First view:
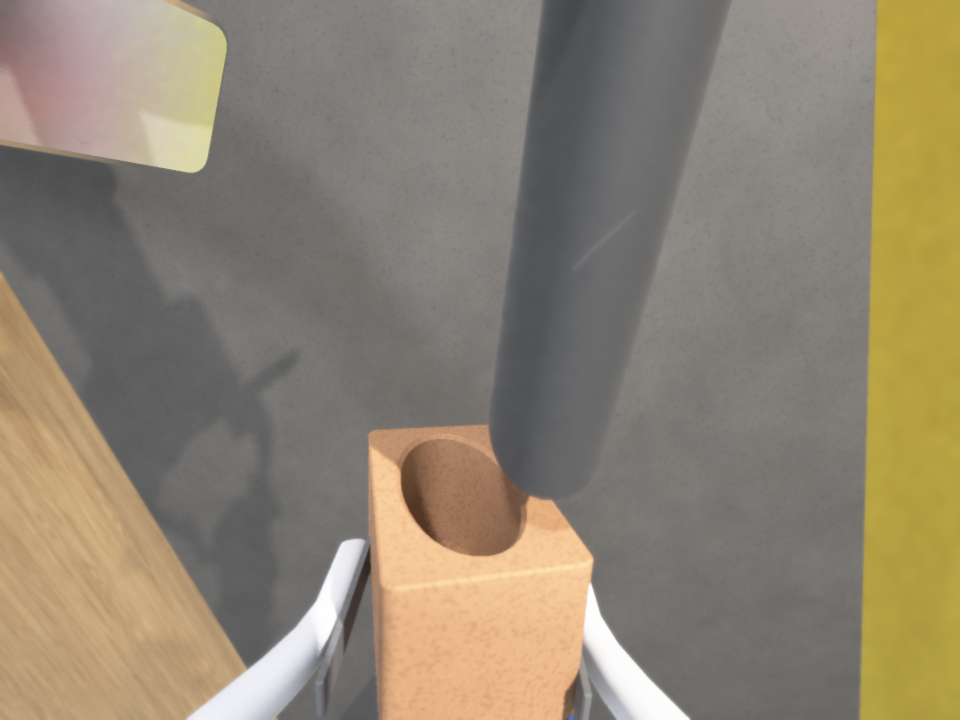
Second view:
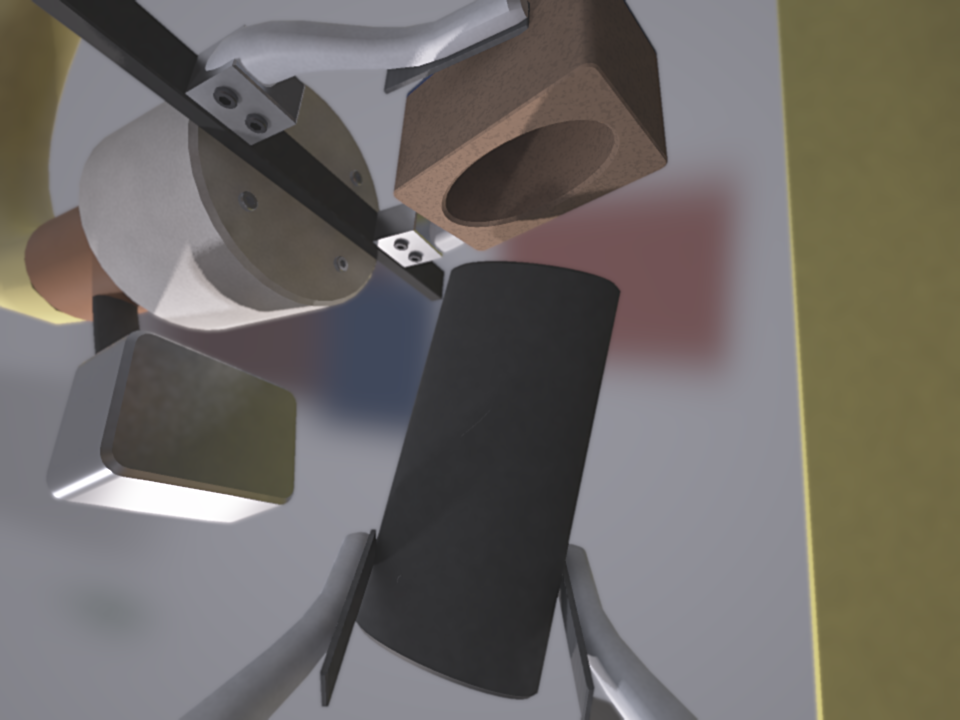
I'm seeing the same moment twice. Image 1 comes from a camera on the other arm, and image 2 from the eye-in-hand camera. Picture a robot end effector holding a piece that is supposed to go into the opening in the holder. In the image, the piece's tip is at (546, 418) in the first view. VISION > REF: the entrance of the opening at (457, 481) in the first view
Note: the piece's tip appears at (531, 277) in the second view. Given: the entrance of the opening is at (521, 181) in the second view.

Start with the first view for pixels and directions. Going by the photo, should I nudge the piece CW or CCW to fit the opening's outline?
Nudge it 22° CCW.
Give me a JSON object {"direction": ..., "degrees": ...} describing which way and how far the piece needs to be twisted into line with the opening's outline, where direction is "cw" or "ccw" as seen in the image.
{"direction": "ccw", "degrees": 22}
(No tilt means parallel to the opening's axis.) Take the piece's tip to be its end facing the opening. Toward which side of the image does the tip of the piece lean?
Left
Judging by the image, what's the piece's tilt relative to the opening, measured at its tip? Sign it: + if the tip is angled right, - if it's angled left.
-4°
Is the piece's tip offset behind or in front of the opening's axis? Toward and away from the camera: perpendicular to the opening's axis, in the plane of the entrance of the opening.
in front
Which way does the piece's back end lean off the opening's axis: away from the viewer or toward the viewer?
toward
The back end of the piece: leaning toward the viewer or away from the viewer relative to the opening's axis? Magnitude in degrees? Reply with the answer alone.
toward, 14°
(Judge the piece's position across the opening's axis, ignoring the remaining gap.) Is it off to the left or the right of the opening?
right
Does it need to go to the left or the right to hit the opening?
left
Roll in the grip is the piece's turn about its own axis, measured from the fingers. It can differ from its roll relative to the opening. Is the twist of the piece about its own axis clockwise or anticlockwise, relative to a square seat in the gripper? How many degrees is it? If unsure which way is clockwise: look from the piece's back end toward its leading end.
anticlockwise, 23°
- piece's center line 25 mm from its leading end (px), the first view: (574, 279)
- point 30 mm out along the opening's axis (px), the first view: (464, 321)
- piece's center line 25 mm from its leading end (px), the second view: (506, 381)
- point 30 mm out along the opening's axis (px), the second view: (518, 308)
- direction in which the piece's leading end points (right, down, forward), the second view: [0.24, -0.95, 0.18]
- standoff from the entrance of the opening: 14.7 mm
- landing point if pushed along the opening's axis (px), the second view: (532, 224)
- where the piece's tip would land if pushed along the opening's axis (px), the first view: (539, 495)
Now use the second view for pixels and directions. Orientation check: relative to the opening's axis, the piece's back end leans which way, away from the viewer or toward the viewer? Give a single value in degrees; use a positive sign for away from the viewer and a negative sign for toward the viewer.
8
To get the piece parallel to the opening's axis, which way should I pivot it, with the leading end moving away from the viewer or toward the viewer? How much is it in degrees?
away, 8°
